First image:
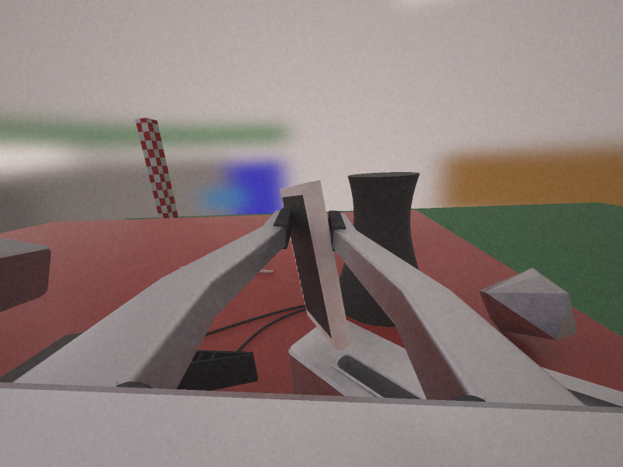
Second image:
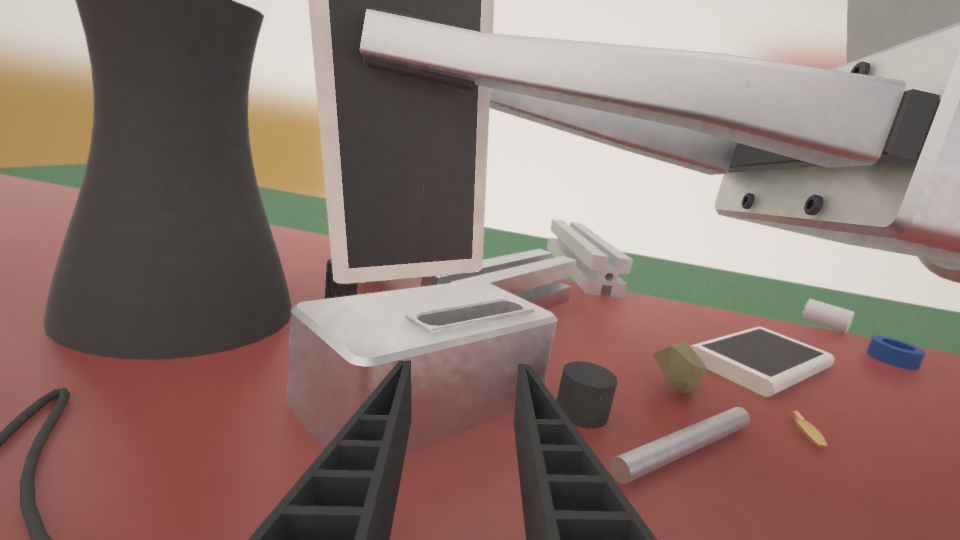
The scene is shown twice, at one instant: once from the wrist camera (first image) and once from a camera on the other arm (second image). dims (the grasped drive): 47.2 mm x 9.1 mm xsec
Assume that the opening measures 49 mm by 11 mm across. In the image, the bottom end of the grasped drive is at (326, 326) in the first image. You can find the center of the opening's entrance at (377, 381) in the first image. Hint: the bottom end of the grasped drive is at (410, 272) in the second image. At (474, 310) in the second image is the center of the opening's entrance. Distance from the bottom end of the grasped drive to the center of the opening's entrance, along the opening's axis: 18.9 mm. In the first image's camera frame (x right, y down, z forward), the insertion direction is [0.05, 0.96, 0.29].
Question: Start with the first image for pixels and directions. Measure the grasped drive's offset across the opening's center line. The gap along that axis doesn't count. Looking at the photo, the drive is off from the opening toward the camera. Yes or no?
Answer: No
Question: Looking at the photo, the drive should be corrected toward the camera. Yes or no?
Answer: Yes
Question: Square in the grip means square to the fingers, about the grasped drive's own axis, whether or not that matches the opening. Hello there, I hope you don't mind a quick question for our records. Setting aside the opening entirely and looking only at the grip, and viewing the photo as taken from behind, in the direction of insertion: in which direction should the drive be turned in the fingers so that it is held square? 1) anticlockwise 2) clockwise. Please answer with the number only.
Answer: 2
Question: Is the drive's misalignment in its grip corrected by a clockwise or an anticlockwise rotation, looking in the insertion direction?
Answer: Clockwise
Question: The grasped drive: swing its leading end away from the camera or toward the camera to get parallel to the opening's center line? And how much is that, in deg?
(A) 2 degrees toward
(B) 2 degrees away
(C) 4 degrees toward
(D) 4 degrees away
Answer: D
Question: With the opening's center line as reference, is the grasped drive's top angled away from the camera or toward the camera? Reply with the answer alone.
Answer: away
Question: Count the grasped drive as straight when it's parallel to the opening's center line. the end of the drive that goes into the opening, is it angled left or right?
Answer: right
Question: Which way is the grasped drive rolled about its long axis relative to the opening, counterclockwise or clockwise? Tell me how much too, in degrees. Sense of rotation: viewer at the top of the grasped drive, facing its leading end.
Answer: 24 degrees clockwise
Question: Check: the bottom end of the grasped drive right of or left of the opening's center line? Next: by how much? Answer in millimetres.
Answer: 28.0 mm left
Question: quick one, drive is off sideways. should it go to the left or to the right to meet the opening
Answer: to the right
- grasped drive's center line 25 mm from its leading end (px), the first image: (318, 288)
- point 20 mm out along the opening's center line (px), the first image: (378, 350)
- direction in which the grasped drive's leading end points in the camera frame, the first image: [0.19, 0.96, 0.19]
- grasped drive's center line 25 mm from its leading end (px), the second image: (408, 195)
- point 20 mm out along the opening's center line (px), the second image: (482, 260)
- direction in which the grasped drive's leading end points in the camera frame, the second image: [-0.05, 0.91, 0.41]
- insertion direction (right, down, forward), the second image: [-0.15, 0.95, 0.28]
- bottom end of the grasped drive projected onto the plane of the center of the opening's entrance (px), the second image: (404, 326)
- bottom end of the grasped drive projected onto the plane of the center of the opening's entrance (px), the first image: (327, 352)
